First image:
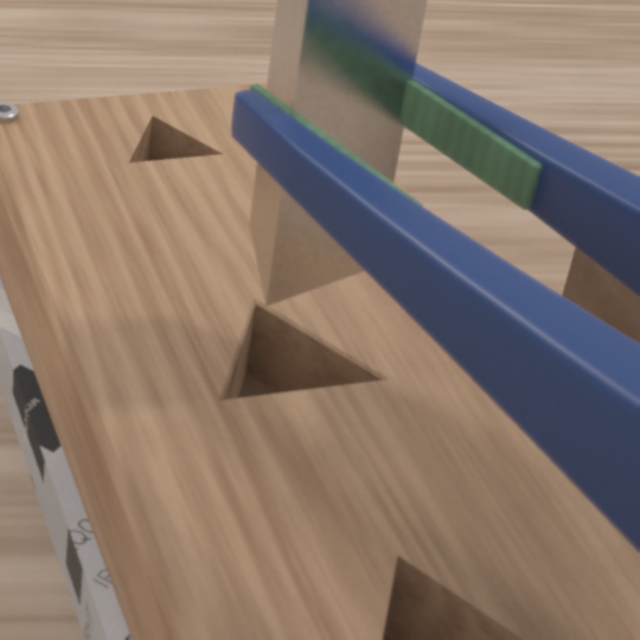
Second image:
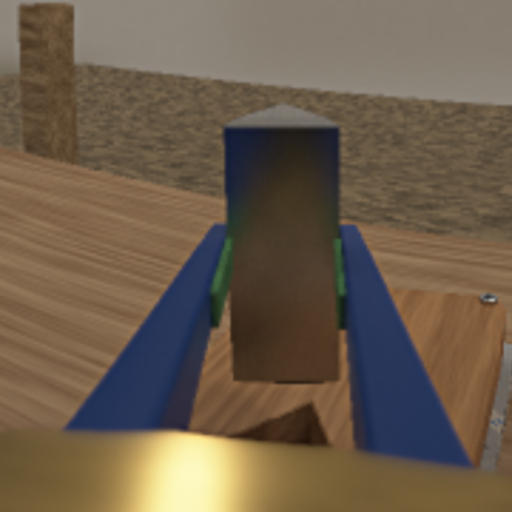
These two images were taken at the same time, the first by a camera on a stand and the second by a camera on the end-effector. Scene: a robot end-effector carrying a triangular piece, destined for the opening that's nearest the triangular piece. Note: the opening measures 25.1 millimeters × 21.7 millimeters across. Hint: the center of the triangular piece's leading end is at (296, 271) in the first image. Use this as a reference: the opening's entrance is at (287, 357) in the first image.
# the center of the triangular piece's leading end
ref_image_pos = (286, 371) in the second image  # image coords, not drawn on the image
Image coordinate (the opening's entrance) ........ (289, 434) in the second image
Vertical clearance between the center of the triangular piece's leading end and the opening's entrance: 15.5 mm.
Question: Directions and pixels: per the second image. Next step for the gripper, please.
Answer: Twist the triangular piece 17.7 degrees clockwise, as seen from its rear end. Then slide it straight in.
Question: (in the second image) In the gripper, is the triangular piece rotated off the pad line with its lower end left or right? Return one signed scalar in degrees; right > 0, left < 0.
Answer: 0.4
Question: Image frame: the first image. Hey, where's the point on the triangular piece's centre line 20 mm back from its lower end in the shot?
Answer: (314, 152)
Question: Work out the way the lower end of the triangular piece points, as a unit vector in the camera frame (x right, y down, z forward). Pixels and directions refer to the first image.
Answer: [-0.04, 0.80, 0.60]
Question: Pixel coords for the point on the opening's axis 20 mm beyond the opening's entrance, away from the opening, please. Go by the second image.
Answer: (288, 354)
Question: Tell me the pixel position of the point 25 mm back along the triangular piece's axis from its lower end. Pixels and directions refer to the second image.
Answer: (284, 259)
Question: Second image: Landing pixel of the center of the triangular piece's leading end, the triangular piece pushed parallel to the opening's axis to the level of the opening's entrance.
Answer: (287, 433)
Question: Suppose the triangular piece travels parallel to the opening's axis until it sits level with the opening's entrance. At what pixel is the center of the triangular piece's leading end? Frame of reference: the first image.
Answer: (283, 356)
